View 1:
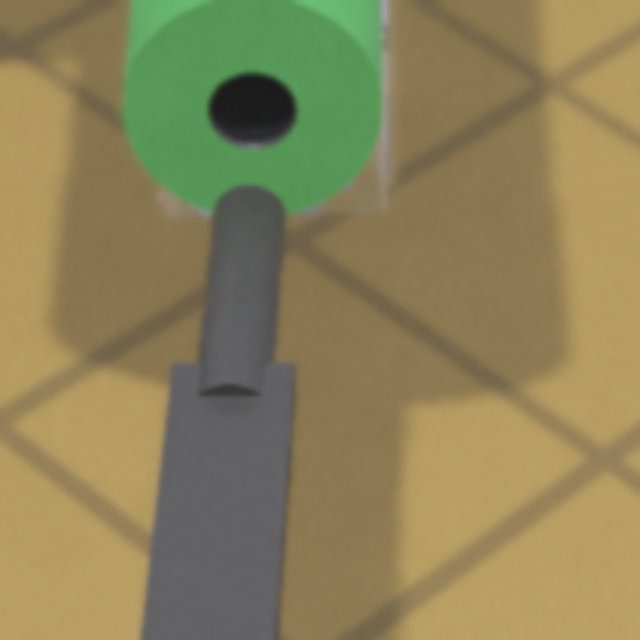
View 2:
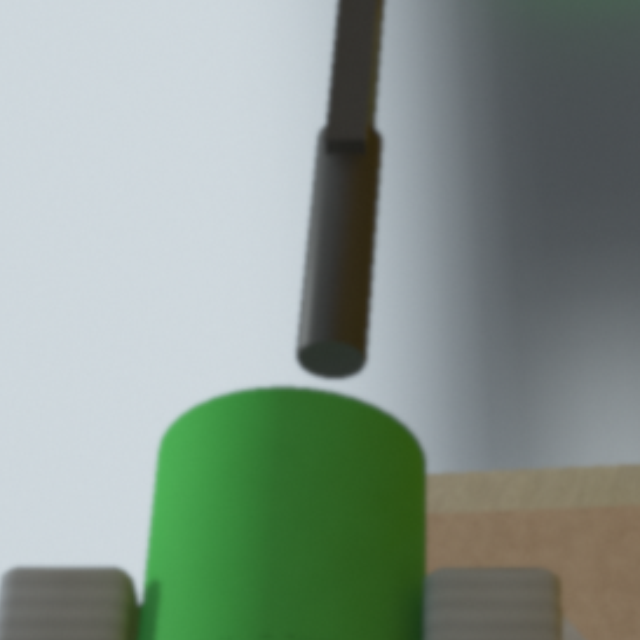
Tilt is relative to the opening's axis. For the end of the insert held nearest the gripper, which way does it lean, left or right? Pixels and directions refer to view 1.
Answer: left
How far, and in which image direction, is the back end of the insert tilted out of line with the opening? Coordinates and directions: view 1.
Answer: 2° to the left
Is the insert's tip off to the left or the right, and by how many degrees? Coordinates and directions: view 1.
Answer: The right, 2°
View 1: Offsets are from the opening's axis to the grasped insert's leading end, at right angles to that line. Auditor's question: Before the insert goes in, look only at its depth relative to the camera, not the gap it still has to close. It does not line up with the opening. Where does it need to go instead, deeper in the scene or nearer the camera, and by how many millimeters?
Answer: Nearer the camera, 2 mm
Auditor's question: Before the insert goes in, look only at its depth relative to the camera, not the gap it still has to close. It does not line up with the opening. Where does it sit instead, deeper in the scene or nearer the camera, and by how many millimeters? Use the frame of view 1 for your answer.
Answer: Deeper in the scene, 2 mm
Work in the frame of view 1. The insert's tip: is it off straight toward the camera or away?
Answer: Toward, by 2°.
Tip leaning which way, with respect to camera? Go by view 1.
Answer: Toward the camera.
